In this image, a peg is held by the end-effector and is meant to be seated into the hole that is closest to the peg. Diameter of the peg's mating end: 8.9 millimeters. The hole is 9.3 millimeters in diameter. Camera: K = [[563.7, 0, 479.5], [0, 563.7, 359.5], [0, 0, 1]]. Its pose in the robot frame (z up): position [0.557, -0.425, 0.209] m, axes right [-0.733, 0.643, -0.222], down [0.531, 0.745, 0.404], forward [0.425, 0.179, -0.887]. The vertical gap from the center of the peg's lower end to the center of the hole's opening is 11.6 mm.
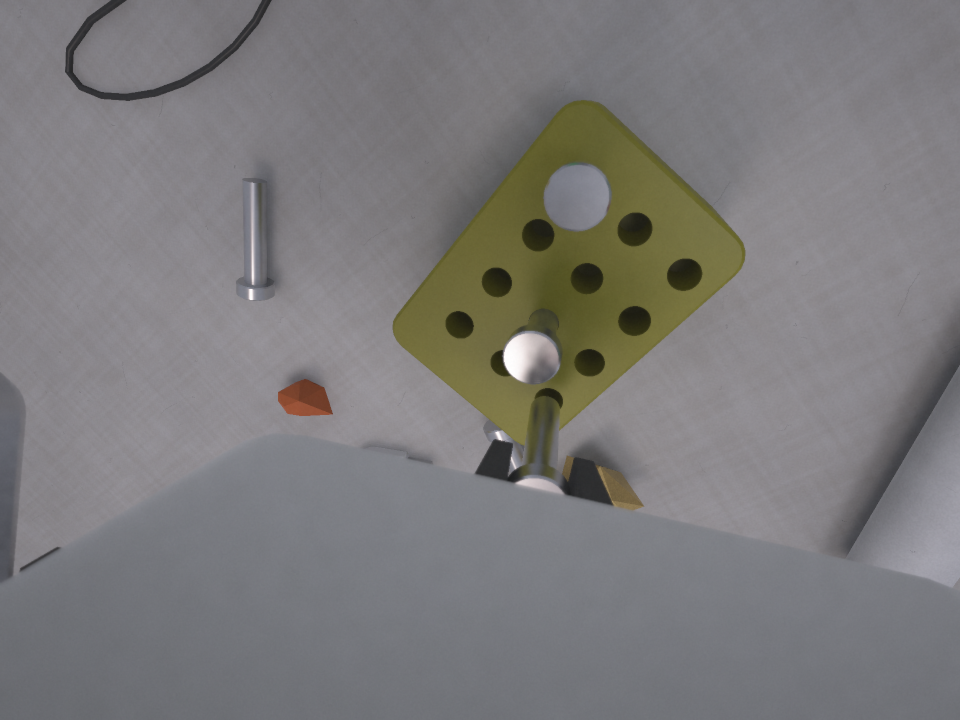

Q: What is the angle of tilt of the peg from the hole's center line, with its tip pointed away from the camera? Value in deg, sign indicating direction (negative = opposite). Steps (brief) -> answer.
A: If it were straight, the peg would be seen about 30° from end-on
It's seen about 27° from end-on
Its tail end leans 30 - 27 = 3° toward the camera, so its tip points away from the camera
Answer: 3
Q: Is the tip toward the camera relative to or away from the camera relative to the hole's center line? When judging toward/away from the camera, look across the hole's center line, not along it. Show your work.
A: Tip at (545, 409), hole at (548, 400)
Gap along the axis ≈ 11.6 mm
Pushed straight in, it lands at (549, 391)
Its miss has a component of 8.8 px toward the camera
Scale that way ≈ 2.75 px/mm
Offset = 8.8 / 2.75 = 3.2 mm
Answer: toward
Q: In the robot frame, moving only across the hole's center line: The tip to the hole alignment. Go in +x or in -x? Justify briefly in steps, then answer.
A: Move right ≈ 0.5 mm, along [-0.64, 0.77, 0.00]
Move away from the camera ≈ 3.2 mm, along [0.77, 0.64, 0.00]
x: 0.5 × -0.64 + 3.2 × 0.77 = 2.1 mm
Answer: +x
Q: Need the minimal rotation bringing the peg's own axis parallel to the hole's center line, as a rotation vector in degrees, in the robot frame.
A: [1, 5, 0]
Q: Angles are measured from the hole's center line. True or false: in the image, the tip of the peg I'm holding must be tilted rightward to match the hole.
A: True
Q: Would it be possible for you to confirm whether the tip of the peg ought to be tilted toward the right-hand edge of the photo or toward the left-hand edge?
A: It ought to be tilted toward the right-hand edge.
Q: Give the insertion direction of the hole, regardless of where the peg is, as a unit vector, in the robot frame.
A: [0.00, 0.00, -1.00]
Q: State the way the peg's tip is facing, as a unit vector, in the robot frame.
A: [0.08, -0.02, -1.00]
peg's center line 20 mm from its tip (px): (541, 443)
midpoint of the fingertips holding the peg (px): (539, 468)
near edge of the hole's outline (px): (551, 388)
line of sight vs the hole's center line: 29°
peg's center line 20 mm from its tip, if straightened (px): (536, 445)
